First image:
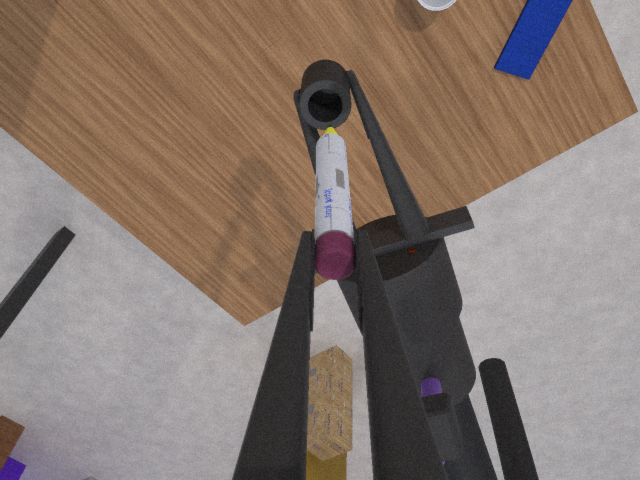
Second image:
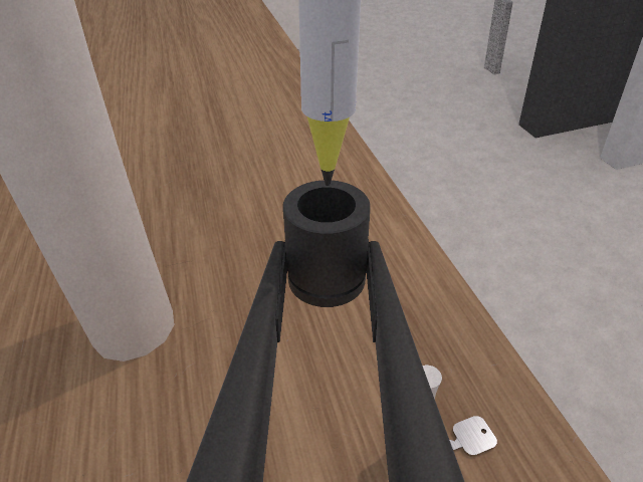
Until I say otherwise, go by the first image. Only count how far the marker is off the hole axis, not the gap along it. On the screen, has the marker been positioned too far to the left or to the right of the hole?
It has been positioned too far to the right.

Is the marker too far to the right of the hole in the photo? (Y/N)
Y

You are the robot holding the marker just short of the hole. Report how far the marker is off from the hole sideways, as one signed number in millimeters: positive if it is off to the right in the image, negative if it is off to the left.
+2.5 mm

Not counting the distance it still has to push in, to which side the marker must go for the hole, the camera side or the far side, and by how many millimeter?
To the camera side, 5.7 mm.
